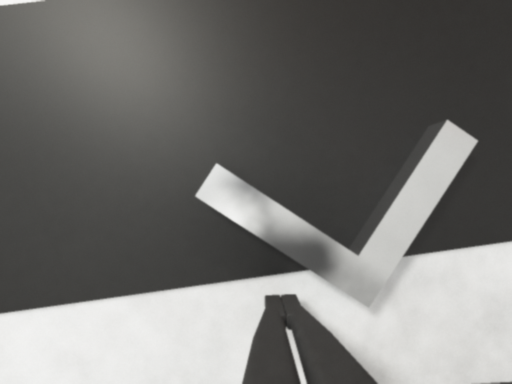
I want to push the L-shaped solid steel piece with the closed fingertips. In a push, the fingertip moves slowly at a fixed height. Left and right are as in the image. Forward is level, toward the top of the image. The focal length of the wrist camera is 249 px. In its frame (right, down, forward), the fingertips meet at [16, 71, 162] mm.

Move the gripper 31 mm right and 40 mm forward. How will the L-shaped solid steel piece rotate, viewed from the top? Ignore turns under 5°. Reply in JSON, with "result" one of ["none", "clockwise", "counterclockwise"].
{"result": "none"}
